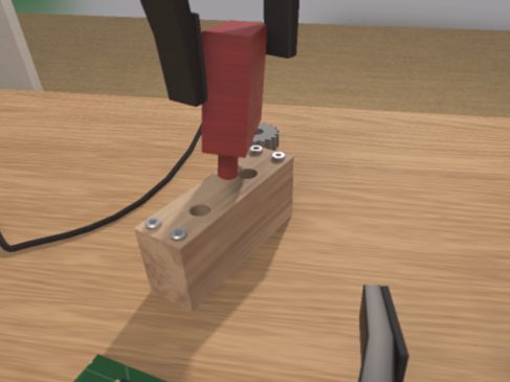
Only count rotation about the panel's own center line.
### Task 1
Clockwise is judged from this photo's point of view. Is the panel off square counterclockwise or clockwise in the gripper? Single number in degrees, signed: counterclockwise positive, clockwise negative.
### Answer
27.4
